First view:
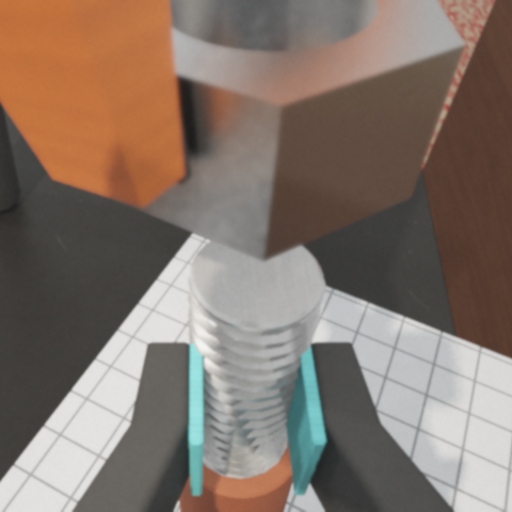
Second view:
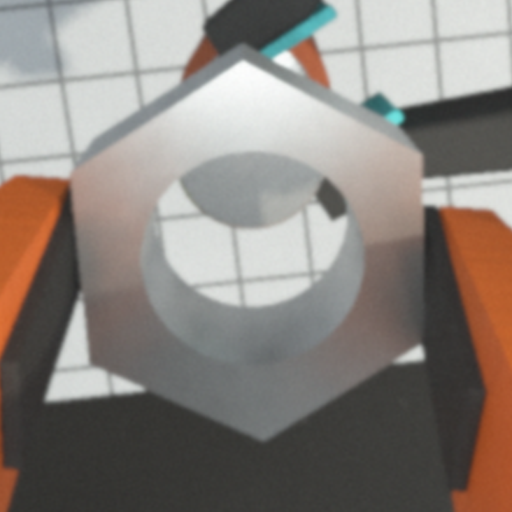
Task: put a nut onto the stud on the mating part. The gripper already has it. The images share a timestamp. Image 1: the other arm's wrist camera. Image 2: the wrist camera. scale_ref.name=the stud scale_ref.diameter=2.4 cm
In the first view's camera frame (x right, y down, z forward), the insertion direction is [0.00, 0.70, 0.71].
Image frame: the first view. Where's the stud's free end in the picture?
x=256, y=272

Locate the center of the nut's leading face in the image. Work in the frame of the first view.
x=253, y=146

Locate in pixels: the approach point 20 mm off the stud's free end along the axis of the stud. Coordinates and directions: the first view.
x=267, y=179

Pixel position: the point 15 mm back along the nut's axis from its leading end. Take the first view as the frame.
x=261, y=44

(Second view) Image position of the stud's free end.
x=250, y=157

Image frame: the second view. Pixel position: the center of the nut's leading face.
x=251, y=215

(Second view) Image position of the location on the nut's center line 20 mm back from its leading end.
x=253, y=259

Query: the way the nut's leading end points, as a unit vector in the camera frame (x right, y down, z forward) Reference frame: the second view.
[-0.10, -0.26, 0.96]

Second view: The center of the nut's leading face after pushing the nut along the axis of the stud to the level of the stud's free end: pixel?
x=254, y=172

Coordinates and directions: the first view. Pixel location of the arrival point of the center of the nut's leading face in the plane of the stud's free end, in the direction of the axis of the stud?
x=242, y=269

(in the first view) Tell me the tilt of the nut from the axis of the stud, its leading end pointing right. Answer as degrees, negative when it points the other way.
0

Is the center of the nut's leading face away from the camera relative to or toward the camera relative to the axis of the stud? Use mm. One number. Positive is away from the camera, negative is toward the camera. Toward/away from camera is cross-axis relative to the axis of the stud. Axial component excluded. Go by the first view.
0.4

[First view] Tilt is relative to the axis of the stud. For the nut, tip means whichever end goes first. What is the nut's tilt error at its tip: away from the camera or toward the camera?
The tip is off by 2° away from the camera.

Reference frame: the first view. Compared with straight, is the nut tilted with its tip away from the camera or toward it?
It's tilted with its tip away from the camera.
